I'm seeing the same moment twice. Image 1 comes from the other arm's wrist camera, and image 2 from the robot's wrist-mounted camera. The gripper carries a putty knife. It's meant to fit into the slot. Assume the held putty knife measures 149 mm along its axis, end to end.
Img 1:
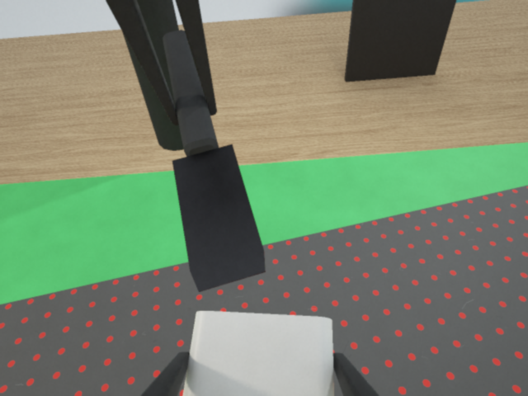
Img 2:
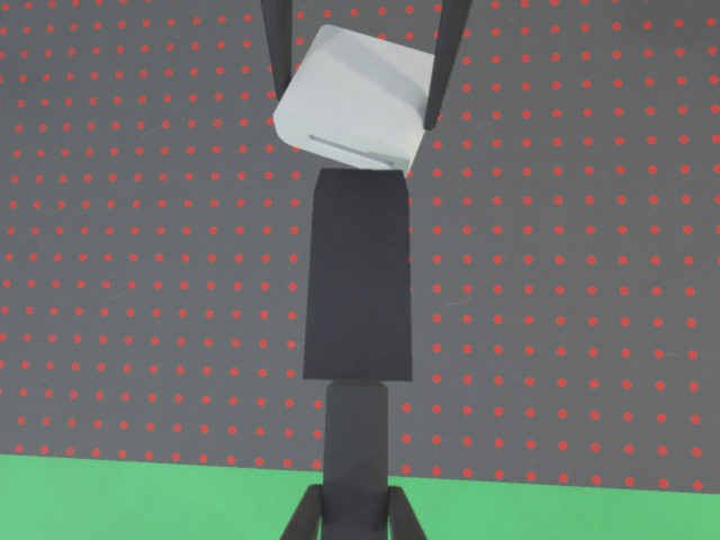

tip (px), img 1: [232, 281]
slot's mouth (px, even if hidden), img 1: [254, 318]
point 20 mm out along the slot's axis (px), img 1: [258, 263]
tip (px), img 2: [361, 169]
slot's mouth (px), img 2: [350, 151]
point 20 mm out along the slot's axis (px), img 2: [326, 203]
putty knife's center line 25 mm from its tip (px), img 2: [360, 249]
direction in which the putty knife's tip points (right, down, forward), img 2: [0.02, -0.94, 0.33]
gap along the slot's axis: 10.2 mm
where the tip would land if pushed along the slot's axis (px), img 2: [373, 142]
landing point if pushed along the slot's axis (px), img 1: [228, 312]
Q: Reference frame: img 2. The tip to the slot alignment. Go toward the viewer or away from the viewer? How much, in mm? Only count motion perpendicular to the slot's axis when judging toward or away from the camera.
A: 10.0 mm away
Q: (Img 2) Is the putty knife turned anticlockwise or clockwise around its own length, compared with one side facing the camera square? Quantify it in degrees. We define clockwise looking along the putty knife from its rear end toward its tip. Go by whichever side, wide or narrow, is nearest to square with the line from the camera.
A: 0°
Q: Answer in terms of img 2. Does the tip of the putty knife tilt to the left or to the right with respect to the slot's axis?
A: left
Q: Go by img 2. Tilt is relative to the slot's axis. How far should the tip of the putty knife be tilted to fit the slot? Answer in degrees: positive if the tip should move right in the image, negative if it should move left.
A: +19°
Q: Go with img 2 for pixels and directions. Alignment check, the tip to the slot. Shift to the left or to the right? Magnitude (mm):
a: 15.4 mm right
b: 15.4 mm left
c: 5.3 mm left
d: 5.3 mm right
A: c
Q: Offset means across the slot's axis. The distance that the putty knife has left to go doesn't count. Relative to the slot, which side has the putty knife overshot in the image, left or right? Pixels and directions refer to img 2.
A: Right
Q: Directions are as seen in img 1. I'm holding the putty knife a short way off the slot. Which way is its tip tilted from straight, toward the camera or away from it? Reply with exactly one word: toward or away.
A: toward
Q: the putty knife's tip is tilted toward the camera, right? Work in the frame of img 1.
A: yes
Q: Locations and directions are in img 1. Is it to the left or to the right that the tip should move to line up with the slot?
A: right
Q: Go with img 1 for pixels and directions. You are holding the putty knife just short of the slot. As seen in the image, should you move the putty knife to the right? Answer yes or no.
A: Yes
